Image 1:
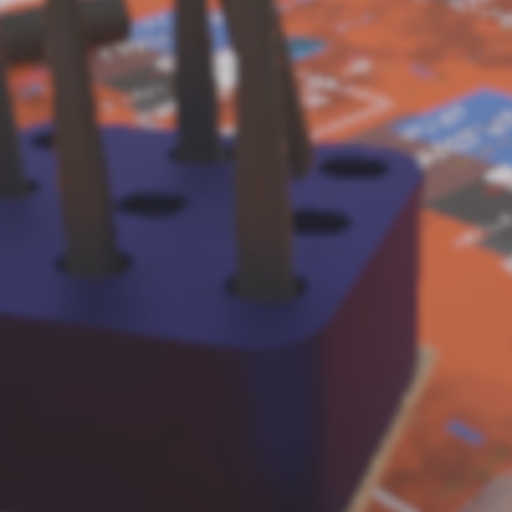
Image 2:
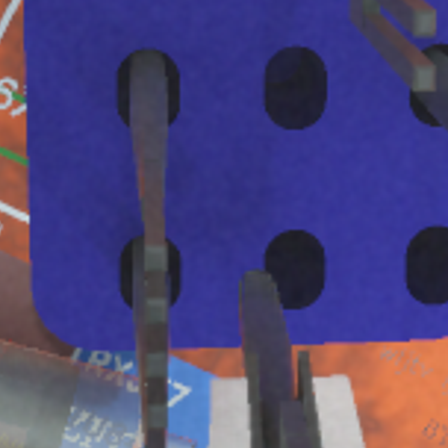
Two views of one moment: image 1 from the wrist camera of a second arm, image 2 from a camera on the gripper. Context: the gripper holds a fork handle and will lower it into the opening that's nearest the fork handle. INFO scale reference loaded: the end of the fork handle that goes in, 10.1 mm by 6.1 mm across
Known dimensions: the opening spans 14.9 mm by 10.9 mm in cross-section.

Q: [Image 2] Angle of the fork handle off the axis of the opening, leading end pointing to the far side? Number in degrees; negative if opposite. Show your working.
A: If it were straight, the fork handle would be seen about 23° from end-on
It's seen about 11° from end-on
Its rear end leans 23 - 11 = 12° to the near side, so its leading end points to the far side
Answer: 12

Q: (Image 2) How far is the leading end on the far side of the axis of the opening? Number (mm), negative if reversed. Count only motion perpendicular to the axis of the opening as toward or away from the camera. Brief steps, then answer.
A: Image 2: leading end at (256, 295), opening at (294, 270)
Image 1: leading end at (293, 177), opening at (312, 222)
Let g be the gap along the axis, d the offset away from image 2's camera, and s the offset to the right in image 2
s ≈ -7.4 mm
In image 2 it looks 2.0 mm out along the axis: 0.39 g + 0.92 d + 0.04 s = 2.0
In image 1 it looks 7.9 mm out along the axis: 0.9 g - 0.03 d + 0.43 s = 7.9
Solving: g = 12.2 mm, d = -2.7 mm
Answer: -2.7
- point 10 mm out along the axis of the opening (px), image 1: (311, 171)
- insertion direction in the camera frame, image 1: [0.09, 0.83, 0.55]
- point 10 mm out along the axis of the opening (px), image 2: (301, 292)
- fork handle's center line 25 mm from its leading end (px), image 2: (262, 328)
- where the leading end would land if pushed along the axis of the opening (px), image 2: (250, 267)
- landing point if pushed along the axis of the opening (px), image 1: (295, 240)

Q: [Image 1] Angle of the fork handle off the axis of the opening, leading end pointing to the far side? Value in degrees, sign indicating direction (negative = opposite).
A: -1
